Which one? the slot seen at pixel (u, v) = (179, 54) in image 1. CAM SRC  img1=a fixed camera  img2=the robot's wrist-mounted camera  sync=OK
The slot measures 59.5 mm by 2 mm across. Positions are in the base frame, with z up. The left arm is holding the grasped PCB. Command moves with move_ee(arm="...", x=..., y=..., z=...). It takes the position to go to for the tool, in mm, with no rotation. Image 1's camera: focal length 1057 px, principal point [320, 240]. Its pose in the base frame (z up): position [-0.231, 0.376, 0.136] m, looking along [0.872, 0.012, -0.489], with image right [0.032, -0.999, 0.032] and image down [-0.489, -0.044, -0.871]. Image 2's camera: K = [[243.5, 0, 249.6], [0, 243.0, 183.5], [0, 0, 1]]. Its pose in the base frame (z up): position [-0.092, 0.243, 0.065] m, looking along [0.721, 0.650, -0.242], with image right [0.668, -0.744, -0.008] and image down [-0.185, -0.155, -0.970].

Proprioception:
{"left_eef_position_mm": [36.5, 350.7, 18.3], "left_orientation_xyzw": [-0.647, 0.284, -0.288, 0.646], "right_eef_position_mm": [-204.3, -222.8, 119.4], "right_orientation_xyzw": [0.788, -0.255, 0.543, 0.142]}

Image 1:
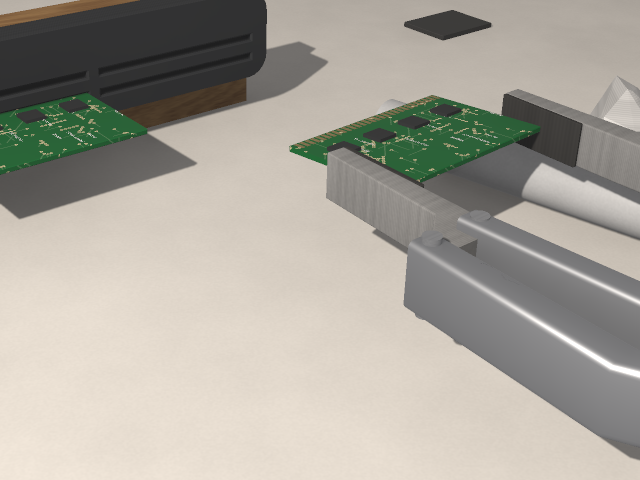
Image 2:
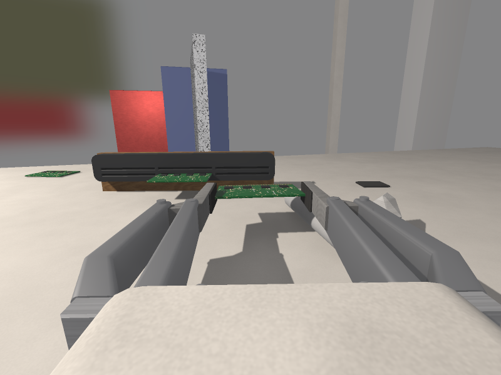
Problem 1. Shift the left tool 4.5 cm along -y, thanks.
move_ee(arm="left", x=36.5, y=305.7, z=18.3)
